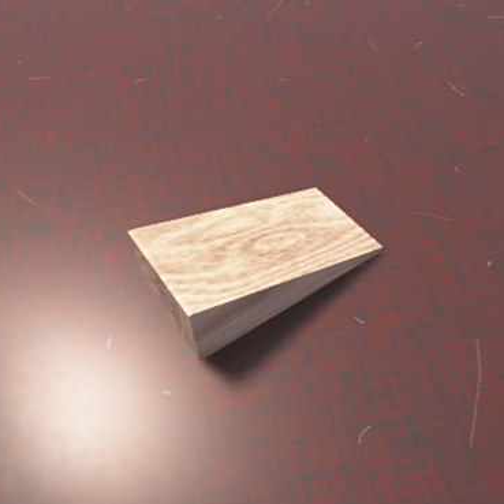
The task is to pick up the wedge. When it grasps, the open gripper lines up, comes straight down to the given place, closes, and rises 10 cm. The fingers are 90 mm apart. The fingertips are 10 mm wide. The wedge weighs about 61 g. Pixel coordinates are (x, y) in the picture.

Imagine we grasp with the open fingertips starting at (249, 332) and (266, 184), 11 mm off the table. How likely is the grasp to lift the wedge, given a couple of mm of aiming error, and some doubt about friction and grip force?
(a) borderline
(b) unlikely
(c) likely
a
